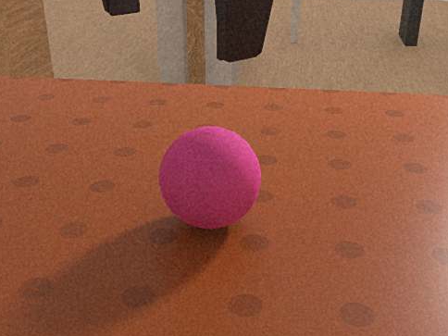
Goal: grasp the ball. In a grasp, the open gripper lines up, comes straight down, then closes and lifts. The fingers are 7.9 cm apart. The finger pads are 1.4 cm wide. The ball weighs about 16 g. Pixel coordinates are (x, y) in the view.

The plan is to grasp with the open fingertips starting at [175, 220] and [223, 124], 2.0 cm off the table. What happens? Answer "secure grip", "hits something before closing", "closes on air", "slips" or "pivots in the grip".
secure grip
